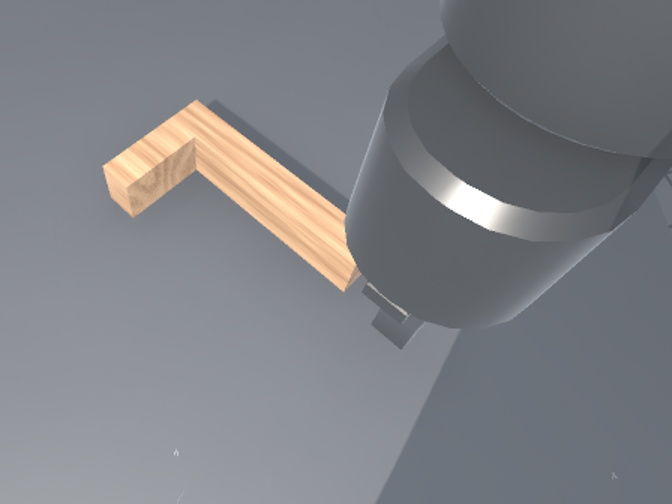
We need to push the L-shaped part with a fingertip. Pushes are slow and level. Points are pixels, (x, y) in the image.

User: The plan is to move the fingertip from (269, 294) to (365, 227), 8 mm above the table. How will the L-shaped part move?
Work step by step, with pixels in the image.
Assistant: In the image, it goes mostly right.
The center of mass is at (234, 184). Projected to the push's height, it's at (234, 190).
The push's line passes below the center of mass.
Pushing right, below the center of mass, turns it counterclockwise.
Answer: It slides, and turns counterclockwise by about 30° (seen from above).
